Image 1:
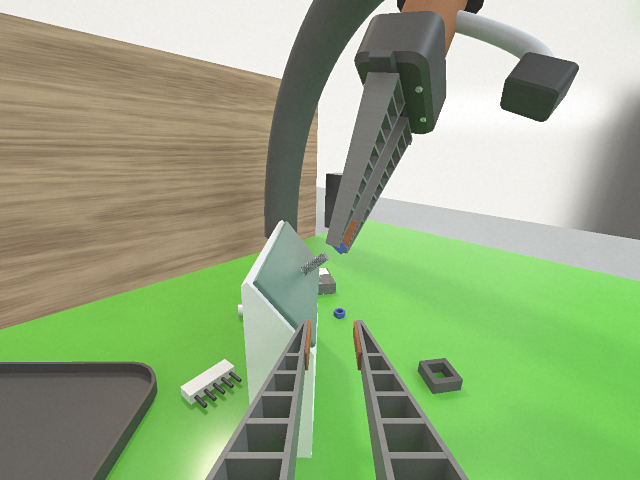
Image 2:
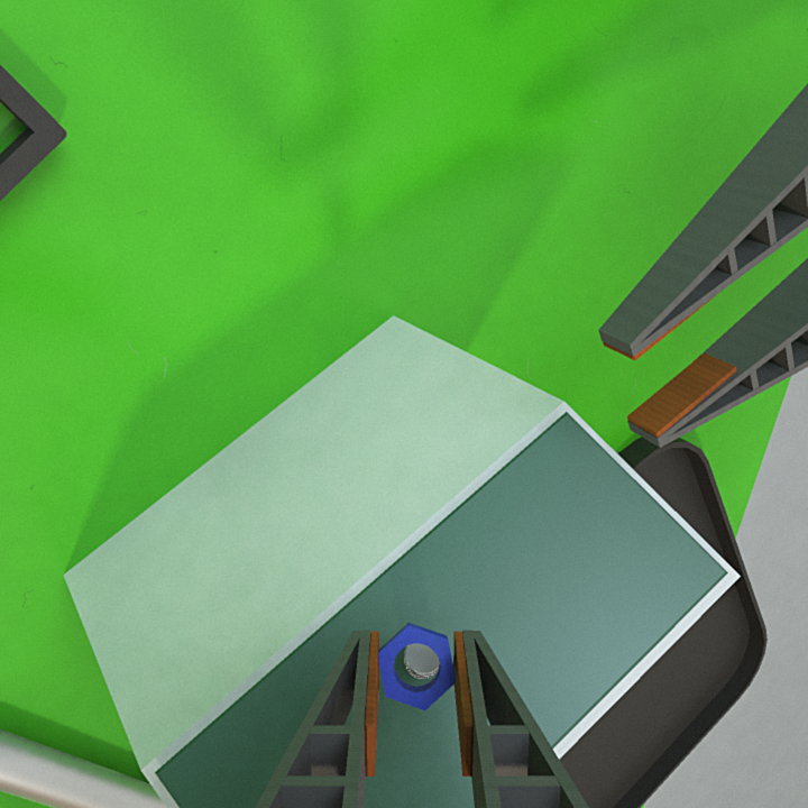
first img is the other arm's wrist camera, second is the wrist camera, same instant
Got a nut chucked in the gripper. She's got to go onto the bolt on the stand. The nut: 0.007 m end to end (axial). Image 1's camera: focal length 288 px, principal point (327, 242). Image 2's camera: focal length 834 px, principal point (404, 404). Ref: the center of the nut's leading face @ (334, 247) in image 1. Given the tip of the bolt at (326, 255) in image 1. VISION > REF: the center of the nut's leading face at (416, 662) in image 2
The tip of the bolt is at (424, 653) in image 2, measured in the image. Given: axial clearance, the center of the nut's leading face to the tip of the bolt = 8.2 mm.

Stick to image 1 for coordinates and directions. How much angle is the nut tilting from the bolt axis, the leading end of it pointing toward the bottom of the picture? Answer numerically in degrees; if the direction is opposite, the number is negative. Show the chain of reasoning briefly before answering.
Leading end at (334, 247)
10 mm back along its center line: (344, 238)
If it were straight, that would be at (345, 240)
The difference has a component of 2.2 px toward the top of the picture
At about 1.32 px/mm, that's 2.2 / 1.32 = 1.7 mm
Its back end leans asin(1.7 / 10) = 10° that way, so its leading end points toward the bottom of the picture
=> 10

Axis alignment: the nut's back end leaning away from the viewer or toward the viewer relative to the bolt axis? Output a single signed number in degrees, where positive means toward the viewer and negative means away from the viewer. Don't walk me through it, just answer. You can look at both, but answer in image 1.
-5

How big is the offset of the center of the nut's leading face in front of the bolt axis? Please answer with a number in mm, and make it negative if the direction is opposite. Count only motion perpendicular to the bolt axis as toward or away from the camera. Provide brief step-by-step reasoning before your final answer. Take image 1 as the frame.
Leading end at (334, 247), bolt at (326, 255)
Gap along the axis ≈ 8.2 mm
Pushed straight on, it lands at (325, 253)
Its miss has a component of 0.7 px away from the viewer
Scale that way ≈ 0.28 px/mm
Offset = 0.7 / 0.28 = 2.5 mm
=> -2.5
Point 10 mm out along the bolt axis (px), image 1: (337, 248)
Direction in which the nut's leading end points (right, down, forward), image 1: [-0.71, 0.69, 0.10]
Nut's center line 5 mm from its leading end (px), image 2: (416, 666)
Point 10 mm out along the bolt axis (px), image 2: (425, 649)
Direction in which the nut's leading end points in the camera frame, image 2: [0.01, 0.17, 0.99]
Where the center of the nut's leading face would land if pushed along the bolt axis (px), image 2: (416, 665)

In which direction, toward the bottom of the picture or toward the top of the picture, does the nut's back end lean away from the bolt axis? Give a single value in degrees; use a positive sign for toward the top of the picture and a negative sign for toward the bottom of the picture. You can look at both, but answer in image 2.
-11

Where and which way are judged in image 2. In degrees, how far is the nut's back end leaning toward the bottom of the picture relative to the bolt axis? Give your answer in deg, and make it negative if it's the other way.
11
